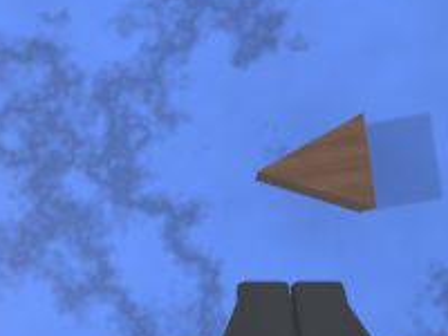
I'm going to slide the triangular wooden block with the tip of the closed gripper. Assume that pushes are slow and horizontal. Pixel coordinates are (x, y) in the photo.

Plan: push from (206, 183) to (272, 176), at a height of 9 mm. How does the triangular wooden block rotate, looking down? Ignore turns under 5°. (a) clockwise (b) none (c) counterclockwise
b
